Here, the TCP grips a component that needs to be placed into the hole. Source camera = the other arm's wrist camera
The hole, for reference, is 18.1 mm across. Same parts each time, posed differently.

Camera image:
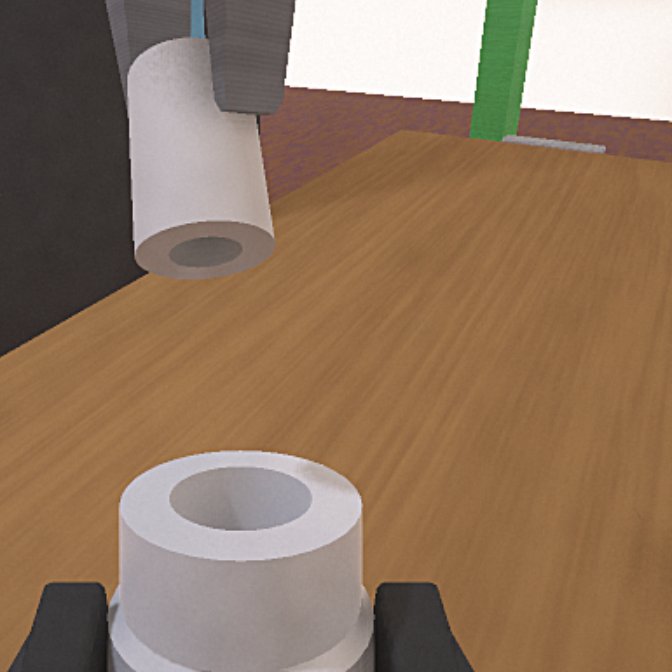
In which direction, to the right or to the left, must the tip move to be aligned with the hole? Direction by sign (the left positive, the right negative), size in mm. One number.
-4
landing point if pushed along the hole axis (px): (206,501)

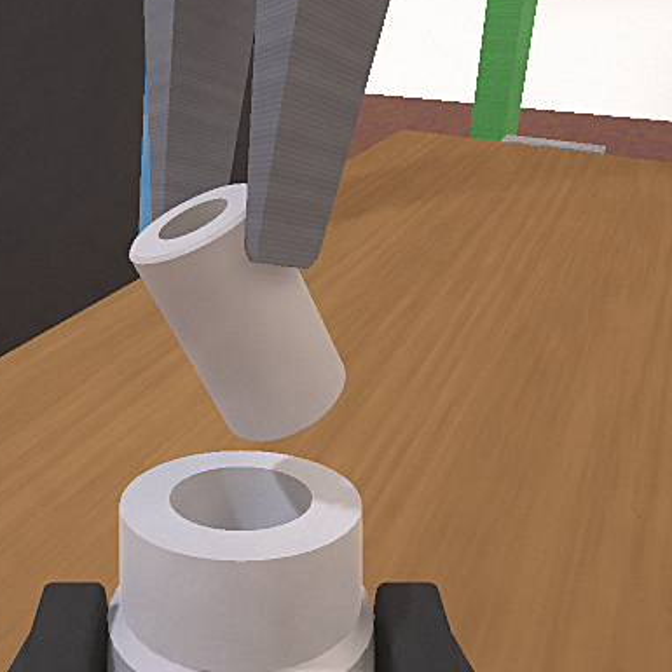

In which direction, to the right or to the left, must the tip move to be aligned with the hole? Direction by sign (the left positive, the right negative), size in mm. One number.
6
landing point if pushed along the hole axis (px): (283,481)

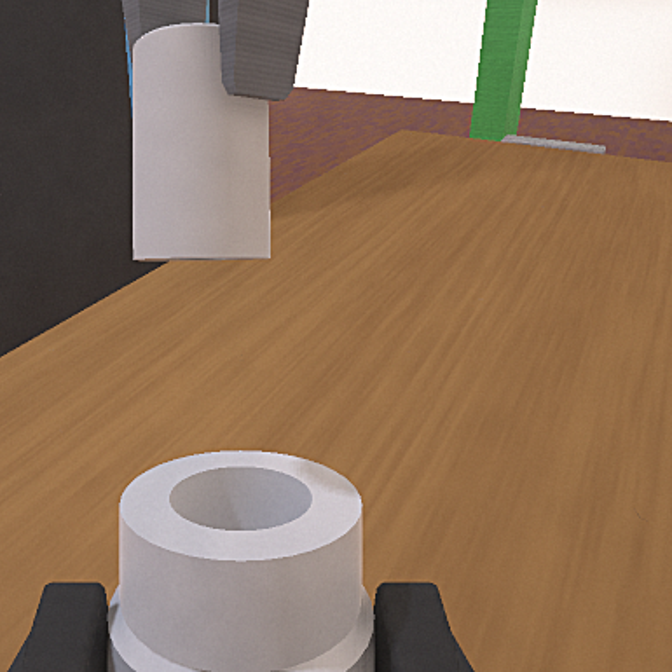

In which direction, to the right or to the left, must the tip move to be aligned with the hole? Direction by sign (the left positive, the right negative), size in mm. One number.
-5
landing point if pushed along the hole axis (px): (202,494)

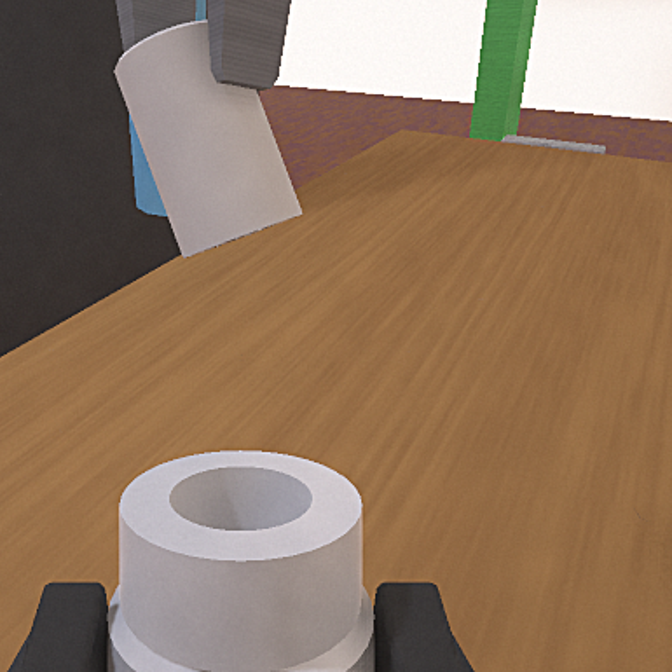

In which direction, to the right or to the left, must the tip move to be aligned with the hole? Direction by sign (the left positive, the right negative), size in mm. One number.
0
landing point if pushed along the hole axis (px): (243,475)

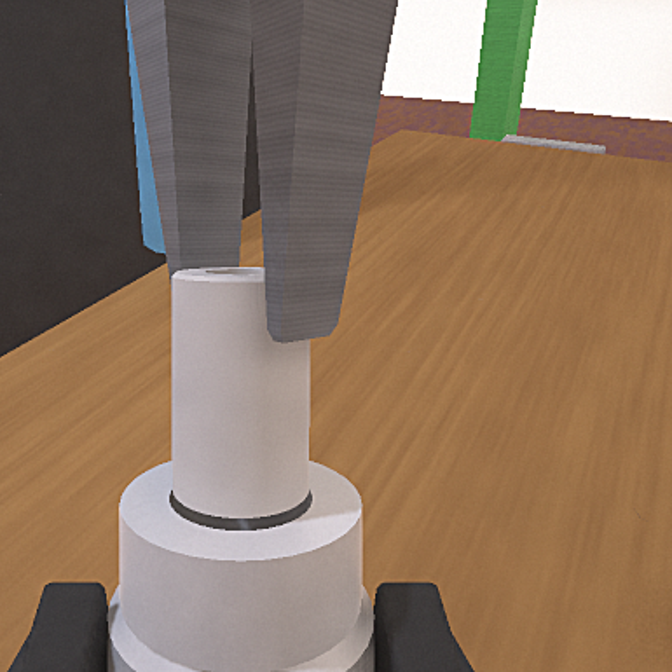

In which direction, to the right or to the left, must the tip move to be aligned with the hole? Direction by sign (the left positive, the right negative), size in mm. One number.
0
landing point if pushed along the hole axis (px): (240,494)

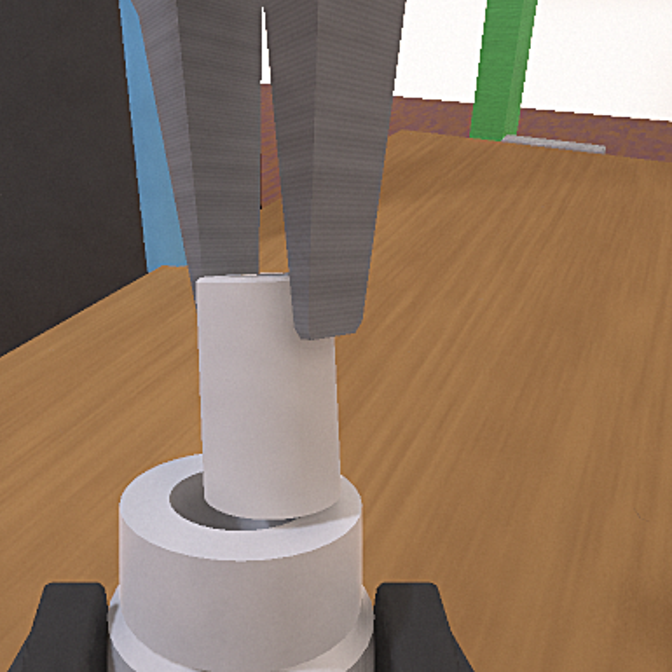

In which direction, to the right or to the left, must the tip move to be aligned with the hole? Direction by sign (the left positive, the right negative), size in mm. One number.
4
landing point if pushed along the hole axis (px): (272,495)

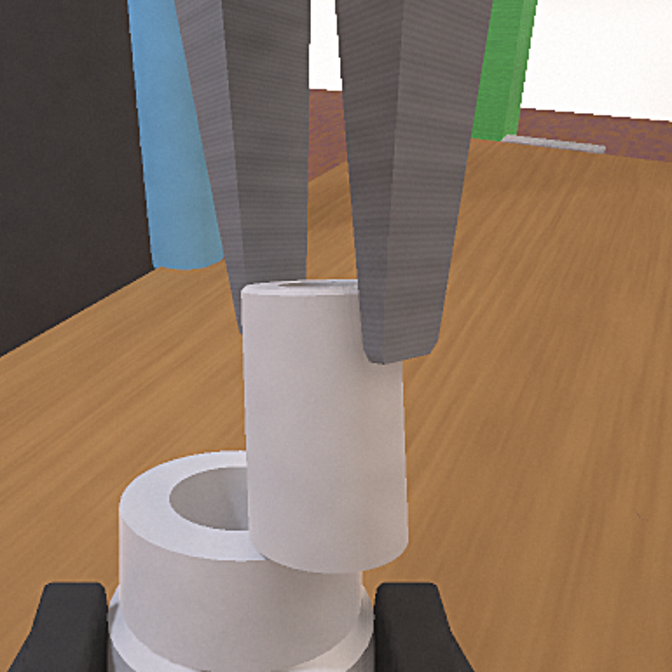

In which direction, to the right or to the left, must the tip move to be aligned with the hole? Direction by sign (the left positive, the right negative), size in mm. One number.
10
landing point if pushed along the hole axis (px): (327,535)

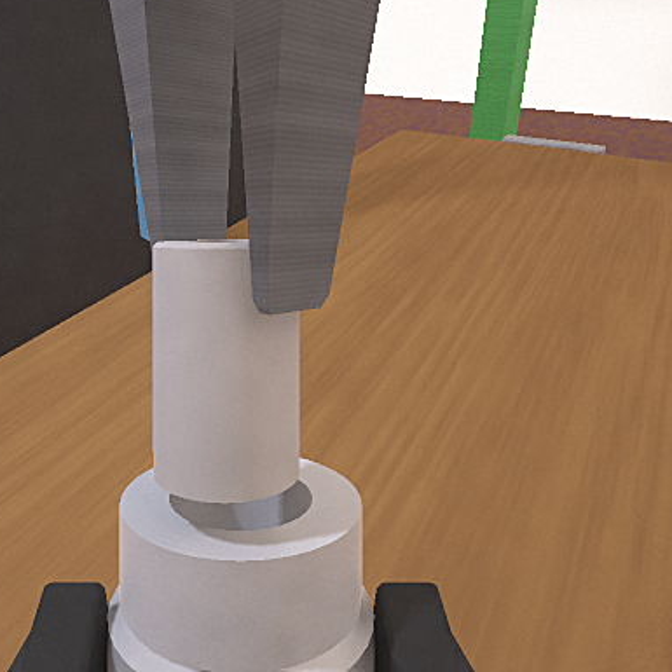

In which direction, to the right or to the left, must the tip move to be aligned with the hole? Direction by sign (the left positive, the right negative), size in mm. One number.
-2
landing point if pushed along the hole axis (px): (226,512)
